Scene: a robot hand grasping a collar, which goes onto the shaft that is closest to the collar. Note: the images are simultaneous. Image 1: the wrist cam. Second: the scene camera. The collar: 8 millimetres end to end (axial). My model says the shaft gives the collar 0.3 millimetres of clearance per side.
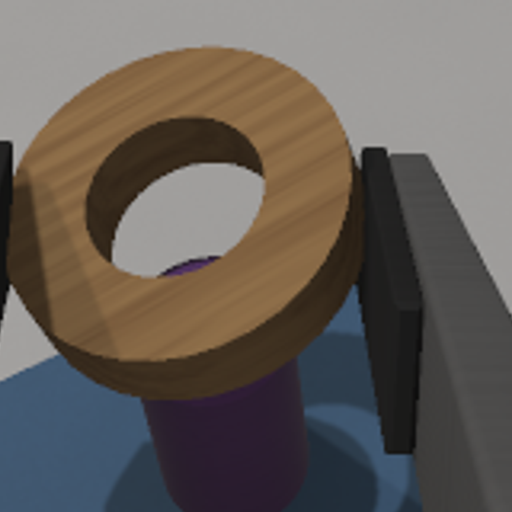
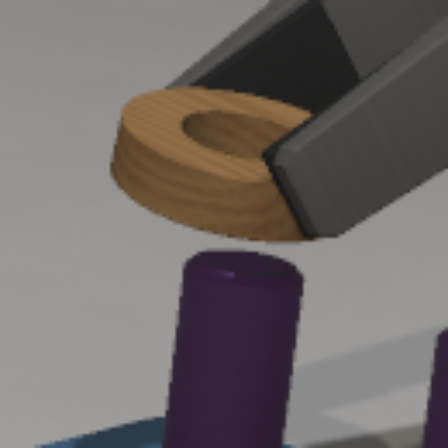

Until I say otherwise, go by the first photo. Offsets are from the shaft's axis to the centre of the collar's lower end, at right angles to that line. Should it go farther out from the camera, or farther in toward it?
Farther in toward the camera, 3.3 mm.
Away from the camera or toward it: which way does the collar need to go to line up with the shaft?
toward
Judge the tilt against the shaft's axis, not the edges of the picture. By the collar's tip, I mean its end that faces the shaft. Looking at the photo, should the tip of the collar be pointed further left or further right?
It should be pointed further left.
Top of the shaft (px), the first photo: (207,322)
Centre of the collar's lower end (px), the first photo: (198,239)
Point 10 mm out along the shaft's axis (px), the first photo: (196,268)
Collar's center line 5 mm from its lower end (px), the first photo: (183,211)
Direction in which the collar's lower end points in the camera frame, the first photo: [0.22, 0.61, 0.76]
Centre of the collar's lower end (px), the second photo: (231,191)
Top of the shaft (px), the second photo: (245,262)
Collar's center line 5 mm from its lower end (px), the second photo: (238,156)
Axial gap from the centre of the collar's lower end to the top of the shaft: 9.5 mm
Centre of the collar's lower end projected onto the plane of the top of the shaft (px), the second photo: (222,262)
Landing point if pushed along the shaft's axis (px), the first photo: (208,291)
